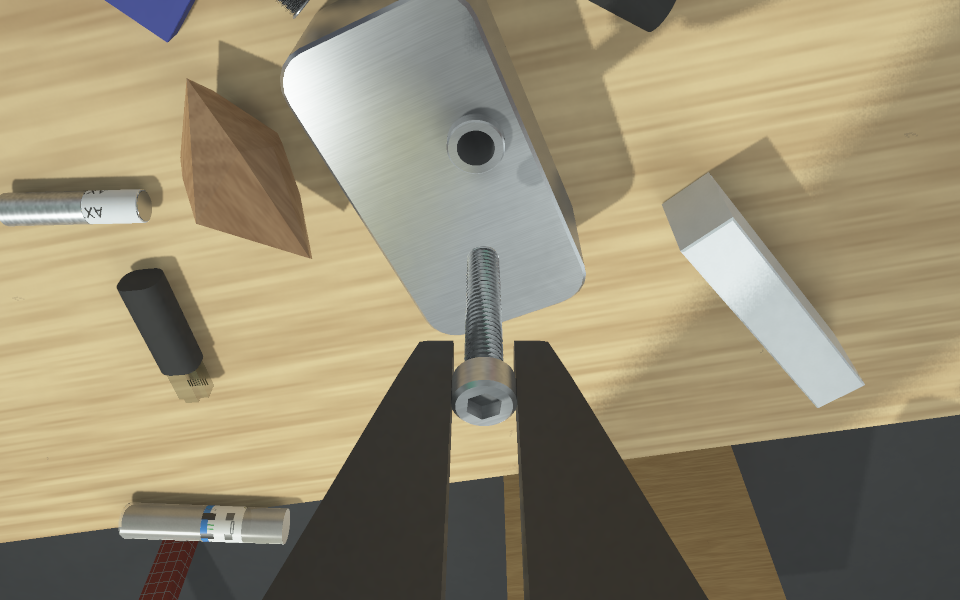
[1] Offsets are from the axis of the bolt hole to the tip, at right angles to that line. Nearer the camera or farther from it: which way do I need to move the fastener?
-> Nearer the camera.

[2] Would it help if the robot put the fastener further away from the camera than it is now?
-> No

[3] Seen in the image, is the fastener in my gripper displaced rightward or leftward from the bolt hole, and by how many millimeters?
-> Rightward, 2 mm

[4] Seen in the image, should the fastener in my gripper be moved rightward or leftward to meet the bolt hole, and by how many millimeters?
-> Leftward, 2 mm

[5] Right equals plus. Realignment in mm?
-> -2 mm
